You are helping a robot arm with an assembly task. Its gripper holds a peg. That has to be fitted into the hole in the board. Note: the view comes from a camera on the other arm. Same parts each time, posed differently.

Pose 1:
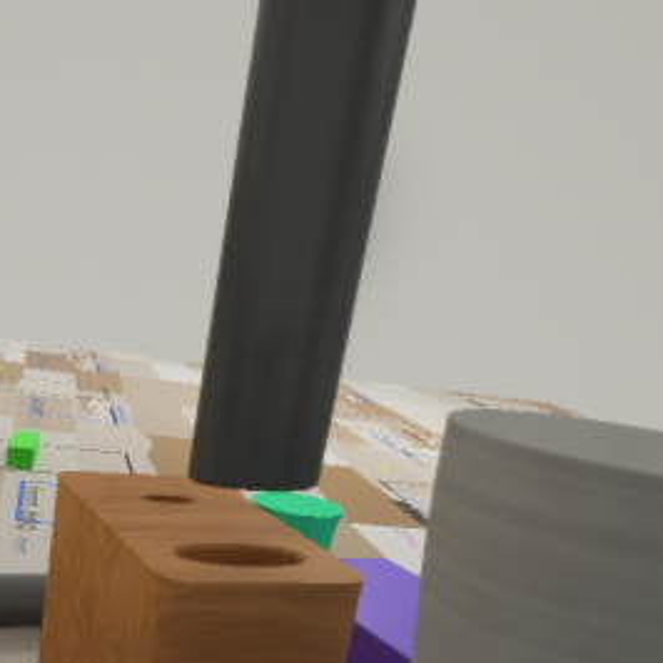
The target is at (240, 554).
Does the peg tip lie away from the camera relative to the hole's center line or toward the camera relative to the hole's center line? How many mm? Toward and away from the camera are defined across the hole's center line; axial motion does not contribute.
0.0 mm

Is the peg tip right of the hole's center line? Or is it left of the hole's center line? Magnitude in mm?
0.0 mm
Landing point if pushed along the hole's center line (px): (240, 554)
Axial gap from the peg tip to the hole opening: 16.6 mm

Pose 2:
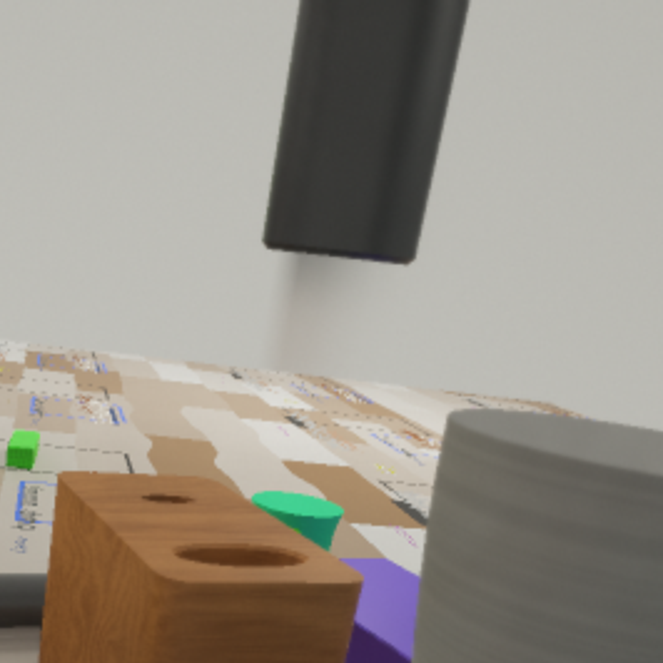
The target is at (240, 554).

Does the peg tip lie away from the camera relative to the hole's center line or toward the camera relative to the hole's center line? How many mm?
Toward, 15.6 mm

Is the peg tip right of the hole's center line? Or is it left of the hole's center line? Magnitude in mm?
Right, 8.6 mm
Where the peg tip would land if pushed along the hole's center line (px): (275, 582)
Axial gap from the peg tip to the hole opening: 65.1 mm

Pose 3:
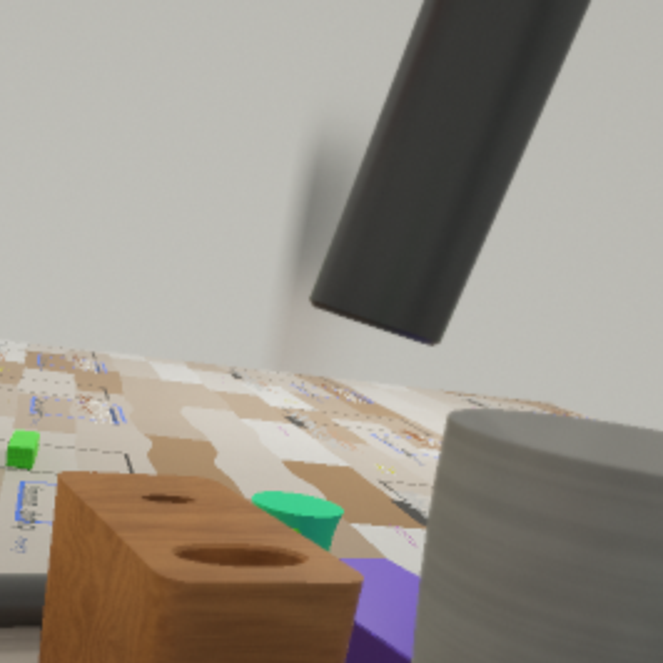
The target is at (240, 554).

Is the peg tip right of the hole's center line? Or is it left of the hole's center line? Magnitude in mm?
Right, 18.6 mm
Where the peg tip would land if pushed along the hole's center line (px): (323, 565)
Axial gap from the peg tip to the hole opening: 52.9 mm

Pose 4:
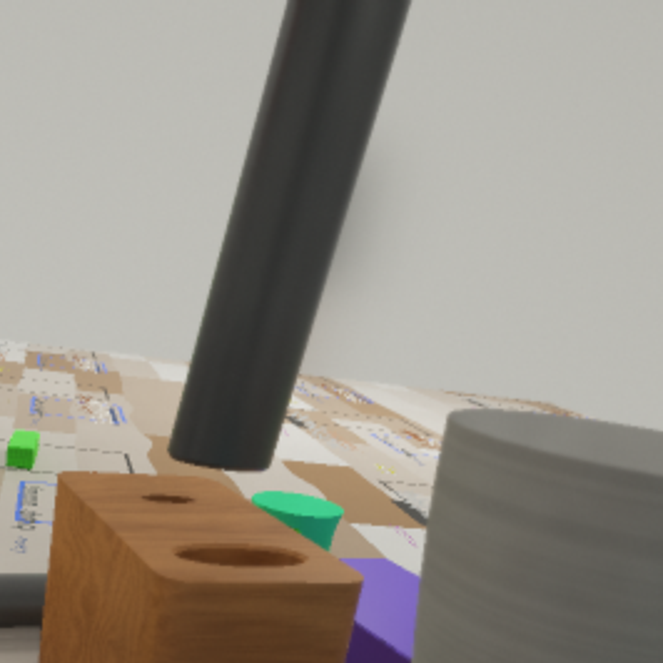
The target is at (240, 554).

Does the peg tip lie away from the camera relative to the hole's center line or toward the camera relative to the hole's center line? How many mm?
Away, 2.6 mm

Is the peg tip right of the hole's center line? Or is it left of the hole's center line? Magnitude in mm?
Left, 8.3 mm
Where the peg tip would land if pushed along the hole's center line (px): (205, 545)
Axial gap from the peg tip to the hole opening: 19.4 mm

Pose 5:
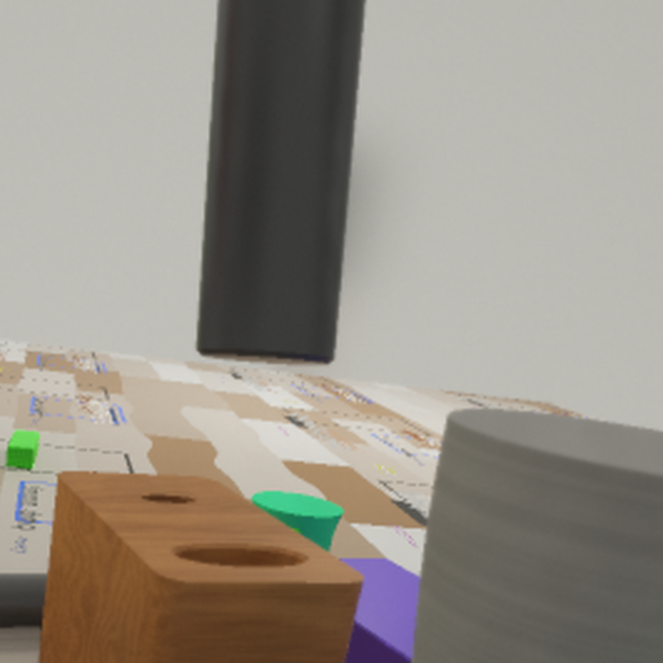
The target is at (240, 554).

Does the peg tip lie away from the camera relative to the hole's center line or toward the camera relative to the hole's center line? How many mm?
Toward, 1.2 mm

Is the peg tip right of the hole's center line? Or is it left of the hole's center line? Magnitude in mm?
Left, 1.9 mm
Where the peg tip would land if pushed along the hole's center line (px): (232, 554)
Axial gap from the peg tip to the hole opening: 43.4 mm

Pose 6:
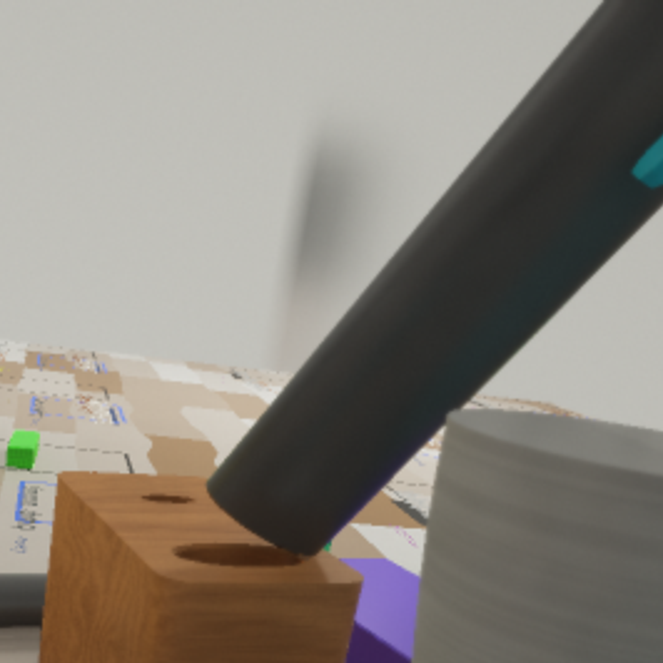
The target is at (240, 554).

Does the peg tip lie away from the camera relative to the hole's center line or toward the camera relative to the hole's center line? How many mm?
Away, 6.6 mm

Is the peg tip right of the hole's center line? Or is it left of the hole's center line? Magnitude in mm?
Right, 2.9 mm

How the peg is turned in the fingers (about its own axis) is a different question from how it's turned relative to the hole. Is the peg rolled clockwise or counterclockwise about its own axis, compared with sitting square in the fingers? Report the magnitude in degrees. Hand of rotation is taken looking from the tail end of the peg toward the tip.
Clockwise, 24.7 degrees
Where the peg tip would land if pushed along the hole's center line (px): (254, 548)
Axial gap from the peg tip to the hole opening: 6.7 mm
